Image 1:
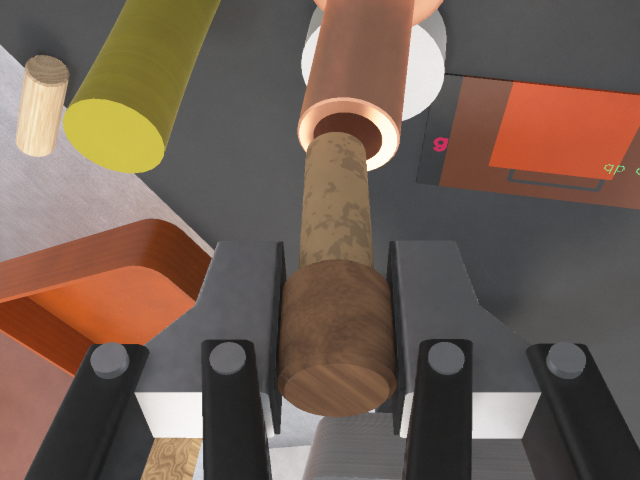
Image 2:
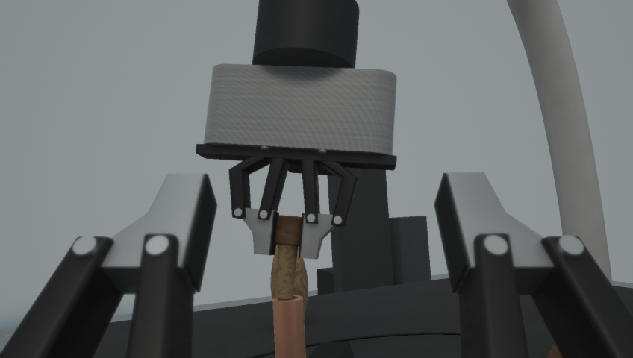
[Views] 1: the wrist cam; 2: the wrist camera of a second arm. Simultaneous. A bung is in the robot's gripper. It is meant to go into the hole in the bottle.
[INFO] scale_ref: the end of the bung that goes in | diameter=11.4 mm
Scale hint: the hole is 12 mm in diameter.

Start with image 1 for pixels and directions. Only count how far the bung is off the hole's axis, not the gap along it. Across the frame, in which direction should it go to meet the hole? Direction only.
right
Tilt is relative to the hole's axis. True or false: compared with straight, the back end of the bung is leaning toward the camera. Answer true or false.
true
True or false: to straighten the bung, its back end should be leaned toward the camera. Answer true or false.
false
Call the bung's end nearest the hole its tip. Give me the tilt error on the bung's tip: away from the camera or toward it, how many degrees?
Away from the camera, 5.5°
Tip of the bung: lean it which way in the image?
Right
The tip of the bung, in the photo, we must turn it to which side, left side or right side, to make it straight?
right
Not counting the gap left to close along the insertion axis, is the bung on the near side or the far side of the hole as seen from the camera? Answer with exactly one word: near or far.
far
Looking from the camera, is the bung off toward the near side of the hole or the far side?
Far side
